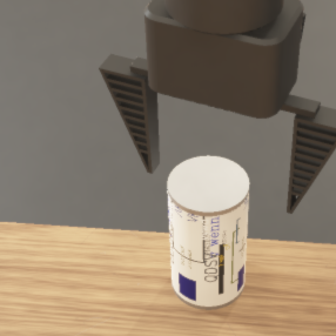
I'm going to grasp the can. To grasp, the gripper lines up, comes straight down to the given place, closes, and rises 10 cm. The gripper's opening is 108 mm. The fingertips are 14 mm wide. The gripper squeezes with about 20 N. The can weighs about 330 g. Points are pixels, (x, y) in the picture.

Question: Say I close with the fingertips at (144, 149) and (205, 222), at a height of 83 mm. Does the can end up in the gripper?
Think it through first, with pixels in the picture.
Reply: Way in: a finger hits the can at (213, 186).
Answer: No
